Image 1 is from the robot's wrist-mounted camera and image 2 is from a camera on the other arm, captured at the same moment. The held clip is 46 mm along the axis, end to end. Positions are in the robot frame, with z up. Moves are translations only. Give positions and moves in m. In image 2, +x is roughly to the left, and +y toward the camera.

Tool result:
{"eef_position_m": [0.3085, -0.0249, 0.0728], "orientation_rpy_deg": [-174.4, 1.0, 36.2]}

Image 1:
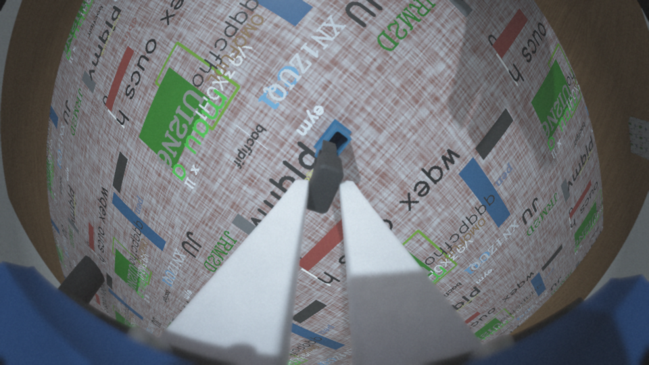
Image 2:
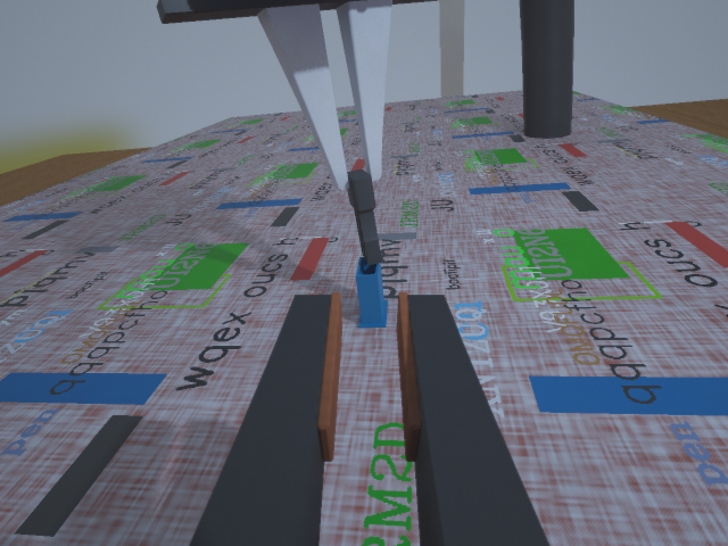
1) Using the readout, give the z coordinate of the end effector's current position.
0.0728
